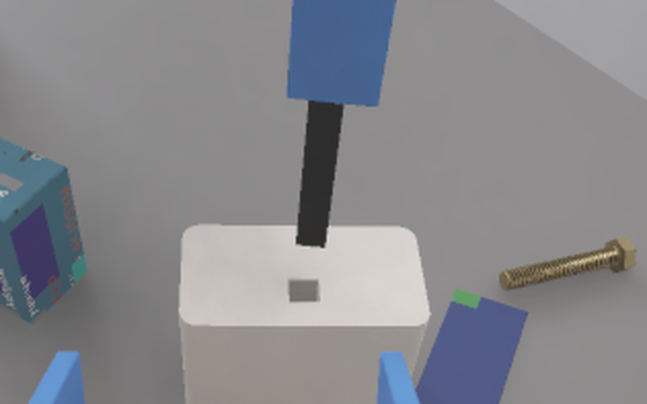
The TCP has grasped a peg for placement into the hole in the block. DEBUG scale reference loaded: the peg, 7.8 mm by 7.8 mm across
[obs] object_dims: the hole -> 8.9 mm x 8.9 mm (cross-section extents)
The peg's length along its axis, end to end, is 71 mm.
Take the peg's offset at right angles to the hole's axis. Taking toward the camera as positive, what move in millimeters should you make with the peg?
-3.7 mm
